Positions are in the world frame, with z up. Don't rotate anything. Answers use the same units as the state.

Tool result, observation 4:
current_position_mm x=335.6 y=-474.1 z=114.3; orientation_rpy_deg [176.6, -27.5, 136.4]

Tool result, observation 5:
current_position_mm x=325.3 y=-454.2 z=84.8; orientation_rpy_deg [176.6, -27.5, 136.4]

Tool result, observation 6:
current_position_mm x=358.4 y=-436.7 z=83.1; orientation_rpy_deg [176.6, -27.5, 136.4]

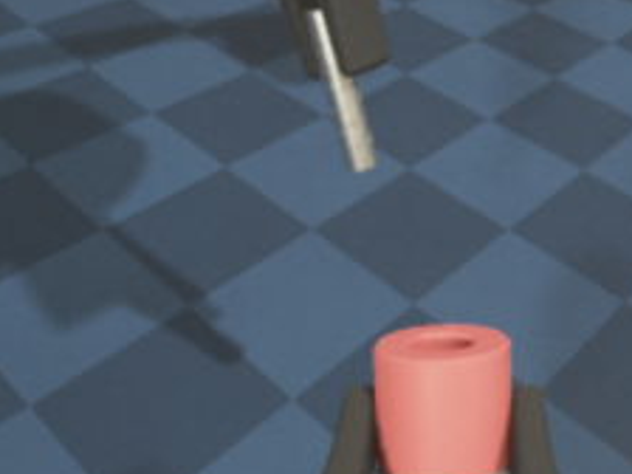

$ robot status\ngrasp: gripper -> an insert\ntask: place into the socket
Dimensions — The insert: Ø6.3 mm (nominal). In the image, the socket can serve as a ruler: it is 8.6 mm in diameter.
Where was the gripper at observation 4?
x=335.6 y=-474.1 z=114.3
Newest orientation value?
[176.6, -27.5, 136.4]
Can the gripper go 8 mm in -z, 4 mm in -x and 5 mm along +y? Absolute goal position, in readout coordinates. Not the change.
x=354.4 y=-431.7 z=75.1
